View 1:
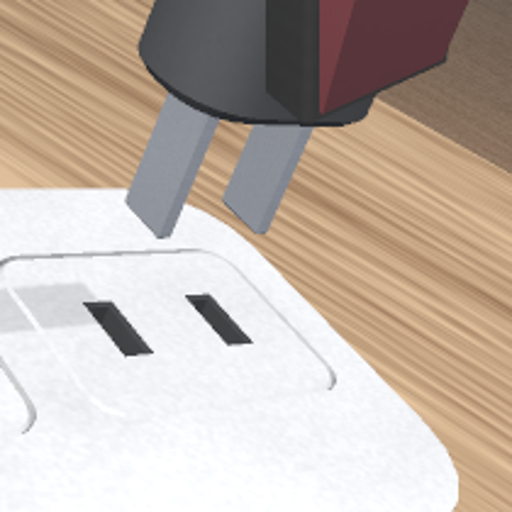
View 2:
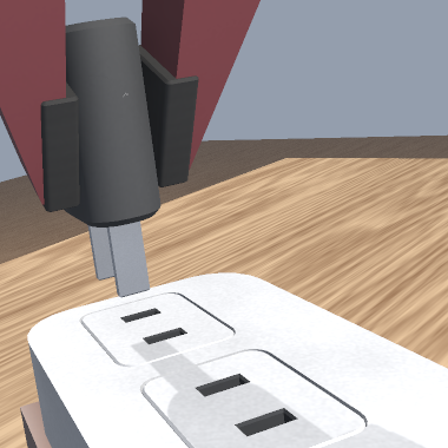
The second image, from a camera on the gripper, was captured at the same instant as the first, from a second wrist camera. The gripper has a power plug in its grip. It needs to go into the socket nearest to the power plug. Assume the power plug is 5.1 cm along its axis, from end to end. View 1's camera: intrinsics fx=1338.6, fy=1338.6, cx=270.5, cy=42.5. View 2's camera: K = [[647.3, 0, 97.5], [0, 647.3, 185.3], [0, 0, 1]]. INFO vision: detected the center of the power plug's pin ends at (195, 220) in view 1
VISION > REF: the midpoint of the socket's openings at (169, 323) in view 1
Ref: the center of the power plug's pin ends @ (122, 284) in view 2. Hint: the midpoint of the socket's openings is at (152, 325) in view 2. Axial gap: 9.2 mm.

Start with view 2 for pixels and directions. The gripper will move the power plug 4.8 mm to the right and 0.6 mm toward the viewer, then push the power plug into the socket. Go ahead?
Yes. It's already straight, so go ahead.
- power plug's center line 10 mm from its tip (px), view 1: (232, 135)
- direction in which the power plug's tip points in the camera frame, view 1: [-0.37, 0.88, 0.31]
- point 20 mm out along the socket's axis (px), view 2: (138, 230)
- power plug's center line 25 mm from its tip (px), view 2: (103, 164)
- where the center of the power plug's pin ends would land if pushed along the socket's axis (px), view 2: (128, 327)
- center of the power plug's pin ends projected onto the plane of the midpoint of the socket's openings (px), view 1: (163, 295)
